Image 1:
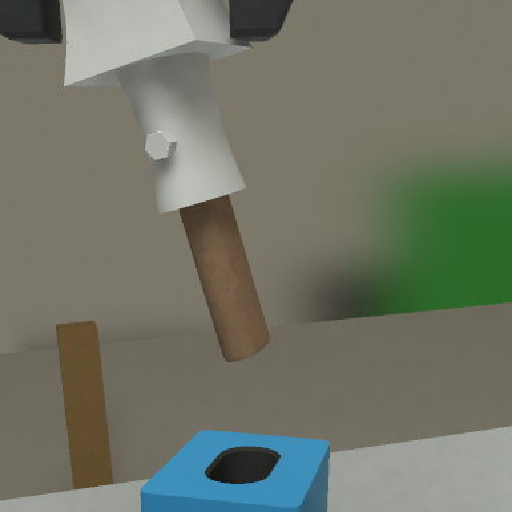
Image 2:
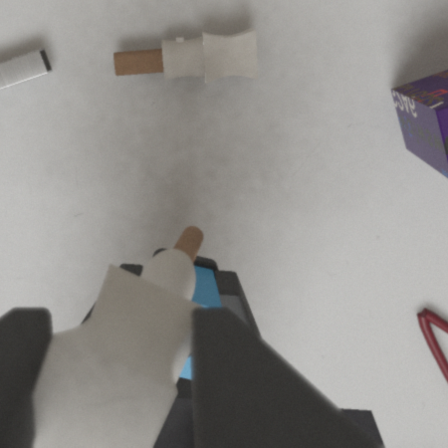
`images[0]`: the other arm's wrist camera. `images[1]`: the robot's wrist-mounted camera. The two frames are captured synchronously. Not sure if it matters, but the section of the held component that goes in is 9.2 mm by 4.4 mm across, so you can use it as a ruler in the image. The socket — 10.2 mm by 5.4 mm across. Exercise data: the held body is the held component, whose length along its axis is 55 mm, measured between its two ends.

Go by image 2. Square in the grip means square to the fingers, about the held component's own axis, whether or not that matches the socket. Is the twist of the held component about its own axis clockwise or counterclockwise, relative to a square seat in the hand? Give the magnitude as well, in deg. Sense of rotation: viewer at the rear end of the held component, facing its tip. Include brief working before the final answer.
Across its tip, its midline runs from (180, 240) to (198, 249)
Square in the fingers, that would run from (179, 244) to (199, 246)
So it's rolled about 20° clockwise
Final answer: clockwise, 20°

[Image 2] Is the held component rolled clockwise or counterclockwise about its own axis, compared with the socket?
clockwise

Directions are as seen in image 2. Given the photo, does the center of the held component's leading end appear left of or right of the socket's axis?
right

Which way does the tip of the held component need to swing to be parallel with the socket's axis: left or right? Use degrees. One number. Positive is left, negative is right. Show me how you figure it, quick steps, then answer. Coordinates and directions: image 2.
Tip at (189, 245)
50 mm back along its center line: (105, 396)
If it were straight, that would be at (219, 402)
The difference has a component of 112.4 px left
At about 7.77 px/mm, that's 112.4 / 7.77 = 14.5 mm
Its rear end leans asin(14.5 / 50) = 17° that way, so its tip points right
Final answer: 17

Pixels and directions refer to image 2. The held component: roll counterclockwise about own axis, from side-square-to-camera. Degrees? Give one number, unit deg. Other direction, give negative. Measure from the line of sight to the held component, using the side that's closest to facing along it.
6

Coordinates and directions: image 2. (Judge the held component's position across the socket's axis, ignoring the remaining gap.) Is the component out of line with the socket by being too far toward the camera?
Yes

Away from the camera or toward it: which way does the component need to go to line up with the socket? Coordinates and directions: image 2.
away
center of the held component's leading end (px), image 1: (248, 350)
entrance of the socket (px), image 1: (243, 463)
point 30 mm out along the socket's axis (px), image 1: (248, 141)
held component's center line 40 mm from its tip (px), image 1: (150, 20)
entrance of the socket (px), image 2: (182, 340)
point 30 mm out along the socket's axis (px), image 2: (193, 431)
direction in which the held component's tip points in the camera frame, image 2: [0.25, -0.30, 0.92]
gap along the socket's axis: 5.8 mm
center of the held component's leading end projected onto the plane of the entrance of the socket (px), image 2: (187, 234)
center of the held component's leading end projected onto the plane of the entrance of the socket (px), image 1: (247, 395)

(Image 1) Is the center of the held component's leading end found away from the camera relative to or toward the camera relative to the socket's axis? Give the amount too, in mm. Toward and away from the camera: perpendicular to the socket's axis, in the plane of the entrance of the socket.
away, 25.8 mm

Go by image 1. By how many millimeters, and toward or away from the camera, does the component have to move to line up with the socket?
25.8 mm toward the camera.
